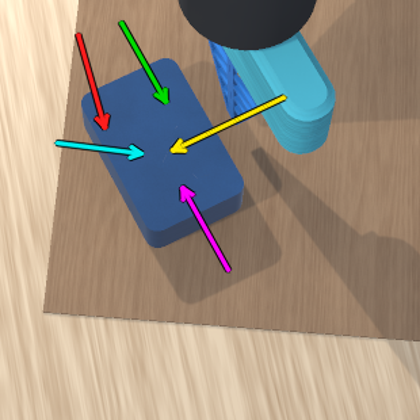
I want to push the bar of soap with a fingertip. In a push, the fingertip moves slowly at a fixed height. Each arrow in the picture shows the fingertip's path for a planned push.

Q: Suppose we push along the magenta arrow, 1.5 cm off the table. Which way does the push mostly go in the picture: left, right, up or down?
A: up

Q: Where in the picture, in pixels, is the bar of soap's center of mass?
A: (161, 152)

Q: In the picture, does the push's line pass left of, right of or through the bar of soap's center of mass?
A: Through it

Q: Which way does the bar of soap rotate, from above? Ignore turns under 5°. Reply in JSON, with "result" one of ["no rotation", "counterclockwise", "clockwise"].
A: {"result": "no rotation"}
